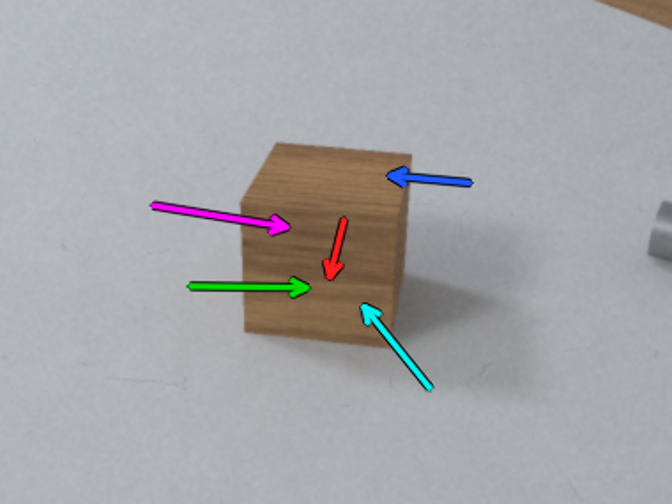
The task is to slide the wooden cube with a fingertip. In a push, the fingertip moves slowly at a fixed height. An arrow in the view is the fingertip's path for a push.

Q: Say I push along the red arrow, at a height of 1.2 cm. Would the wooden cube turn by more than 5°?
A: No
